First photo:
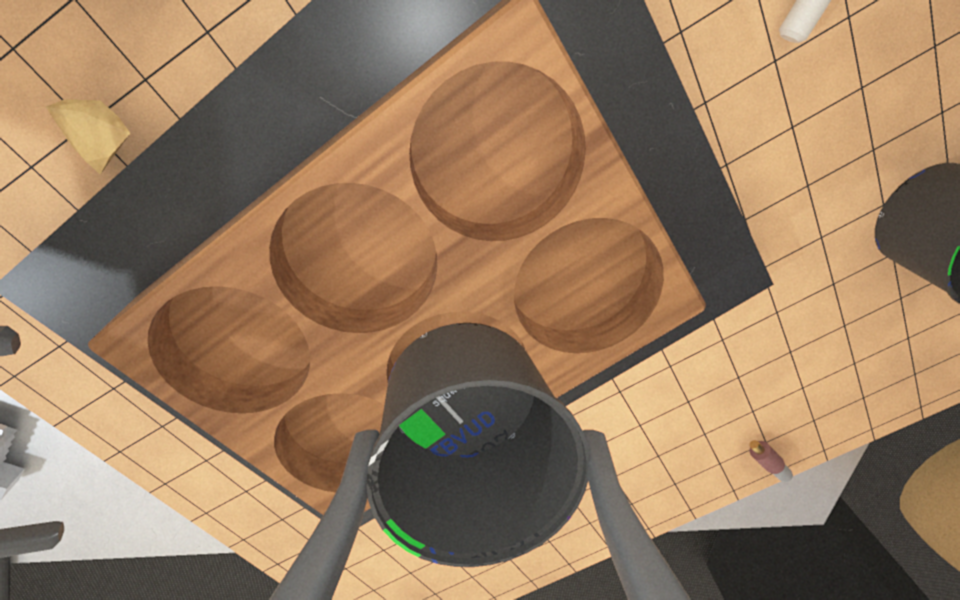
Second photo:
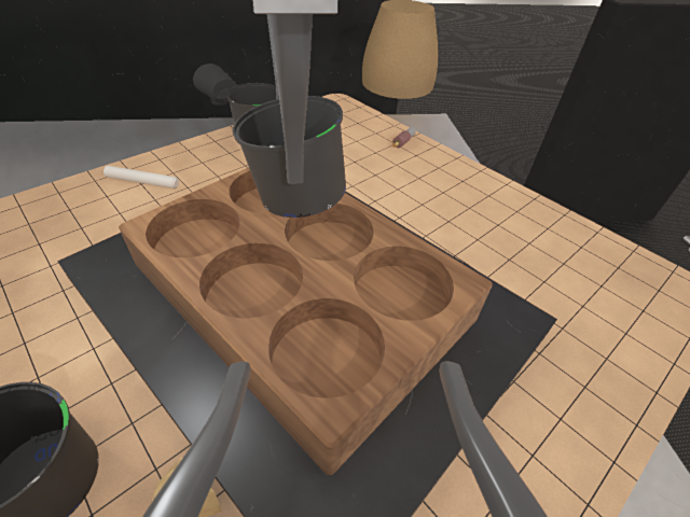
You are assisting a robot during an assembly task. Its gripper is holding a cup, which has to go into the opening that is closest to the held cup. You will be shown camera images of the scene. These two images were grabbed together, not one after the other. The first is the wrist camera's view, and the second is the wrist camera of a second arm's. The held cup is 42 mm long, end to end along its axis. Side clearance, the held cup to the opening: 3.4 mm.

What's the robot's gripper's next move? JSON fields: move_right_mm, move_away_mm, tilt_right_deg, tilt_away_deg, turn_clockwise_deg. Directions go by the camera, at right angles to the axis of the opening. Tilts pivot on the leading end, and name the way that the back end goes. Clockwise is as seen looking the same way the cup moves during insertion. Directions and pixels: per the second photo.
{"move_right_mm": 14.9, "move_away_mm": 1.8, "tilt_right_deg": 9, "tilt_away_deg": -1, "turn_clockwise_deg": 0}

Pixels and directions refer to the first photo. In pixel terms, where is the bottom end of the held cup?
(463, 392)

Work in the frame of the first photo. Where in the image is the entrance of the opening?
(458, 373)

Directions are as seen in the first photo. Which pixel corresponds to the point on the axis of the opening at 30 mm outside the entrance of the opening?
(463, 427)

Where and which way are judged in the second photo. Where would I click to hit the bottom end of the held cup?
(303, 190)

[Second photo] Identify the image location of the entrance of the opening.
(329, 229)

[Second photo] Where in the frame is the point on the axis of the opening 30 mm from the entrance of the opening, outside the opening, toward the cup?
(330, 189)

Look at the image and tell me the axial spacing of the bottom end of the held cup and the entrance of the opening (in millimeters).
30.1

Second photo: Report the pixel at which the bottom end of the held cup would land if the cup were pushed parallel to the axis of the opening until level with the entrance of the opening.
(305, 231)

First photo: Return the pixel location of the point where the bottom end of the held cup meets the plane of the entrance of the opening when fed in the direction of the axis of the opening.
(458, 340)
